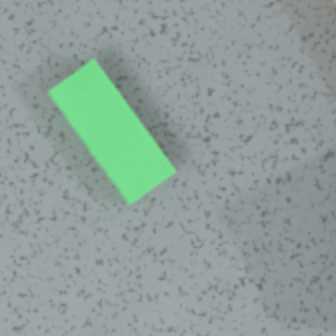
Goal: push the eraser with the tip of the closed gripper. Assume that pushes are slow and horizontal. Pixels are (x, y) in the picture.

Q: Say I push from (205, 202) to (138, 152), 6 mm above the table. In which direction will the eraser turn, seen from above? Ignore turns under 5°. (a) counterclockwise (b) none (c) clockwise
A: b

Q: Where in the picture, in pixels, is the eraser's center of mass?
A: (111, 132)

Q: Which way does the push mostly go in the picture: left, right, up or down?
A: left
